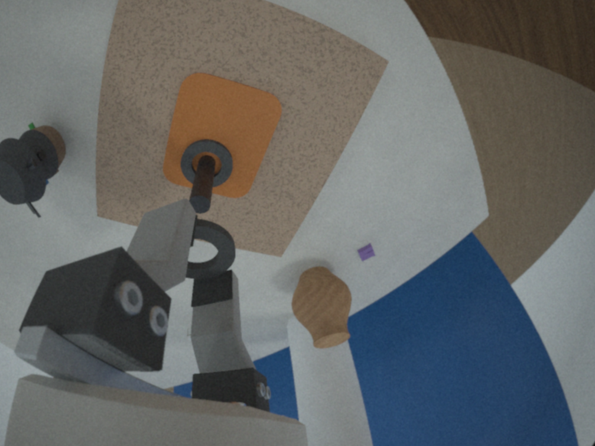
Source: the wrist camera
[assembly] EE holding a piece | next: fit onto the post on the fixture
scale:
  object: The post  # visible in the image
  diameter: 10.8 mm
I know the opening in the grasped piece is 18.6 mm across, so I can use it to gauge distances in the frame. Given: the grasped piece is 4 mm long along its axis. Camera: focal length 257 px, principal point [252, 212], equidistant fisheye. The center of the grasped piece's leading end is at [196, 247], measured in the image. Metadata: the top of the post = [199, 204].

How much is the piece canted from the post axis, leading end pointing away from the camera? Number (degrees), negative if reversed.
-0.3

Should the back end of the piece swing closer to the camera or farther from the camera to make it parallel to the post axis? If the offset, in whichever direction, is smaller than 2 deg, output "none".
none
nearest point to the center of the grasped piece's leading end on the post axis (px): [193, 243]
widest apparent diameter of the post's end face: 22 px
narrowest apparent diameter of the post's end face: 18 px
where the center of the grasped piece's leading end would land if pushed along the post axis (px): [201, 209]
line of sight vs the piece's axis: 47.1 deg
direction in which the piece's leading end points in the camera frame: [-0.11, -0.63, 0.77]
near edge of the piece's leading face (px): [200, 218]
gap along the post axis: 25.7 mm

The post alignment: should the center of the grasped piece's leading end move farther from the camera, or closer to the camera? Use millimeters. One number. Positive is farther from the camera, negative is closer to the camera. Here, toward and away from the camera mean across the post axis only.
-2.6

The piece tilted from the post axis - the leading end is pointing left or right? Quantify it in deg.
left, 2.9 deg
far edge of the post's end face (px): [198, 213]
